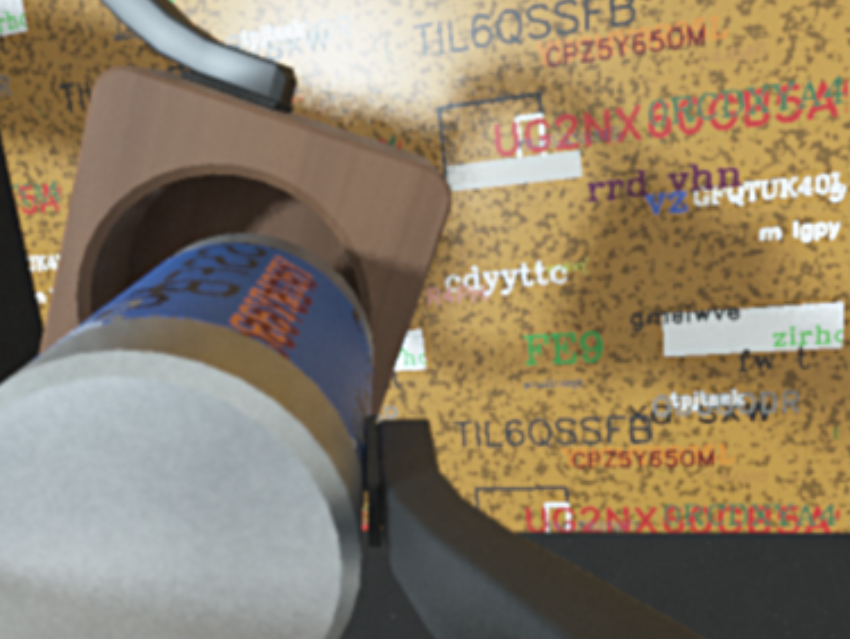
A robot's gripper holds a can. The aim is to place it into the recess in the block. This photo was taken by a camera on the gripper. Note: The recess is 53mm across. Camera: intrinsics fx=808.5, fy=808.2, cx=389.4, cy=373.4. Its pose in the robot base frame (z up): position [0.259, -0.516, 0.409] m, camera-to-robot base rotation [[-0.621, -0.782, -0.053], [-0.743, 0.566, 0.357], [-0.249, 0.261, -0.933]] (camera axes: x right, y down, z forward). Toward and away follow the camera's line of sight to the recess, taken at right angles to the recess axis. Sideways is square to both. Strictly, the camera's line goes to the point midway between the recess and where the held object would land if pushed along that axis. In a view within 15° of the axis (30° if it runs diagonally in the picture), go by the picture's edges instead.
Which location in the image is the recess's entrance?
x=225, y=314

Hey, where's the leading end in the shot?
x=252, y=352

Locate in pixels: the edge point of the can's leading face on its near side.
x=304, y=257

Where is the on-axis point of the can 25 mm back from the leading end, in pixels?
x=228, y=399

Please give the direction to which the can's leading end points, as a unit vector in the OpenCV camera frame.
[0.00, -0.33, 0.95]

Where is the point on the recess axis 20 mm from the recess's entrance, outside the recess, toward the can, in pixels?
x=205, y=344

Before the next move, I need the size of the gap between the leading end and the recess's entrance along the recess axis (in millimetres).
5.2

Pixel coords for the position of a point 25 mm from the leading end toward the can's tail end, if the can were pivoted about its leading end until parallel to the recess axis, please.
x=232, y=399

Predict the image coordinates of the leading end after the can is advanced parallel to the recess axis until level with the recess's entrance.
x=256, y=344

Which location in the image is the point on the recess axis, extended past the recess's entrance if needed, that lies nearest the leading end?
x=220, y=321

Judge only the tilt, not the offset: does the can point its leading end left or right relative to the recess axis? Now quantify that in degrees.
1 degree right

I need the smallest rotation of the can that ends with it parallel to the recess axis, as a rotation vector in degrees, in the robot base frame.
[1, -1, 0]

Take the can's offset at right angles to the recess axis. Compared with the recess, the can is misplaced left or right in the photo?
Right

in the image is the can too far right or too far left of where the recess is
too far right

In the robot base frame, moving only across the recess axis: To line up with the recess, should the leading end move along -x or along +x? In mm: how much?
8.3 mm +x

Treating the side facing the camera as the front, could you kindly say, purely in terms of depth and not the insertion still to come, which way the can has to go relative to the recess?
Toward the front

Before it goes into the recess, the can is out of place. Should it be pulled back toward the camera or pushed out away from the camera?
Pulled back

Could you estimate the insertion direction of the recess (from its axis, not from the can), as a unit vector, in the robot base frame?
[0.22, 0.17, -0.96]

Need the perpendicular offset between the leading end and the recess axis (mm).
8.5

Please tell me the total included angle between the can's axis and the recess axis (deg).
2
